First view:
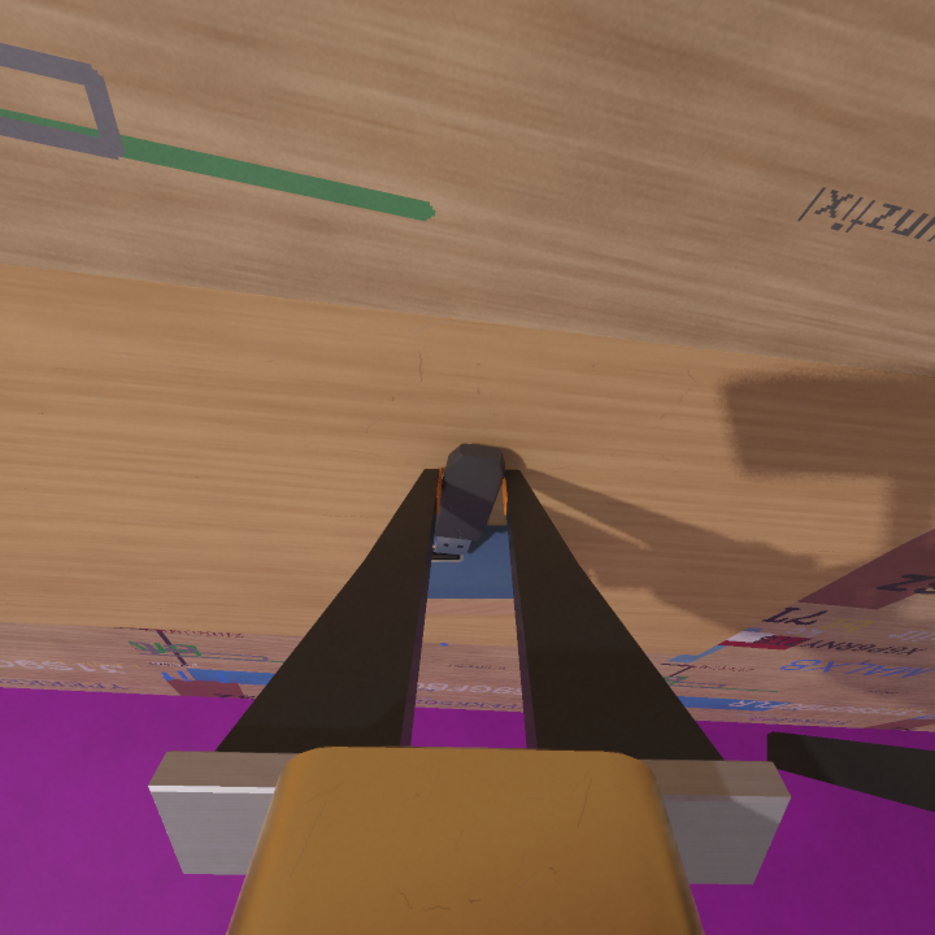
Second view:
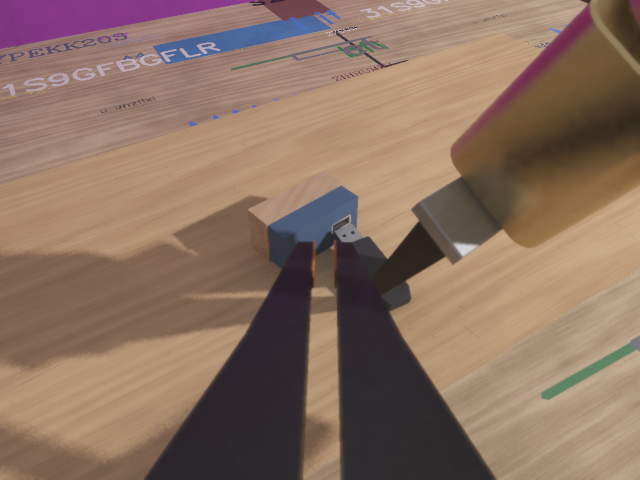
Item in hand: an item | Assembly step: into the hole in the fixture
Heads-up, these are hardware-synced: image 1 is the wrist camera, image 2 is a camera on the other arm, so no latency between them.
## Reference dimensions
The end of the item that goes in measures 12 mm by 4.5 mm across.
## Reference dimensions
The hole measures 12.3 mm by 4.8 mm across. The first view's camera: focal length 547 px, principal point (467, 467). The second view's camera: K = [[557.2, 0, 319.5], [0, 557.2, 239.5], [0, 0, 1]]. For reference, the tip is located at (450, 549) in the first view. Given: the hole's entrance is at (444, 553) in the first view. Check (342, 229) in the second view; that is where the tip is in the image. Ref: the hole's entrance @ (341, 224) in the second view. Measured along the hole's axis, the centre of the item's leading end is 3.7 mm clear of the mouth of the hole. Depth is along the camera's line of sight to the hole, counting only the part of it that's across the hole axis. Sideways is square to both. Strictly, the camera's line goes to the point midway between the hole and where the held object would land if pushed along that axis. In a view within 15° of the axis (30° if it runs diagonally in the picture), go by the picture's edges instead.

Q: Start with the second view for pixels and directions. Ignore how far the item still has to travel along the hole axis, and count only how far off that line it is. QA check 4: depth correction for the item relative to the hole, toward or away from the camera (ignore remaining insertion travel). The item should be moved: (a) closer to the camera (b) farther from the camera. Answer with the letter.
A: b
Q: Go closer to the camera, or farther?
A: Farther.
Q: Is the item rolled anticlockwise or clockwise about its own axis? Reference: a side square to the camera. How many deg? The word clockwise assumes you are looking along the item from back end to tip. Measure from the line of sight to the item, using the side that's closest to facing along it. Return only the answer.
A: 30.3° clockwise
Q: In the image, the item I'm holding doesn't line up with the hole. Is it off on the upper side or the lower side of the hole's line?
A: lower
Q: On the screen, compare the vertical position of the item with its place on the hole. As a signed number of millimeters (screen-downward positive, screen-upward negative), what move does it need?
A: -2.0 mm
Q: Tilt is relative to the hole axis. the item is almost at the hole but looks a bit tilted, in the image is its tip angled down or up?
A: its tip is angled up.
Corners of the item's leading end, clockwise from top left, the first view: (435, 542), (466, 545), (466, 555), (434, 552)
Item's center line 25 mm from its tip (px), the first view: (463, 508)
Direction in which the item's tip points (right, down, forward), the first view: [-0.19, 0.66, 0.73]
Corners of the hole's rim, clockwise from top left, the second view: (332, 225), (349, 216), (349, 222), (332, 232)
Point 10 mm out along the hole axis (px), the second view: (353, 233)
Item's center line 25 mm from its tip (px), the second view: (367, 262)
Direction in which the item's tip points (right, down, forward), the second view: [-0.50, -0.68, 0.54]
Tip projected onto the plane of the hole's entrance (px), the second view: (337, 226)
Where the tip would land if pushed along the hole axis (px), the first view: (450, 553)
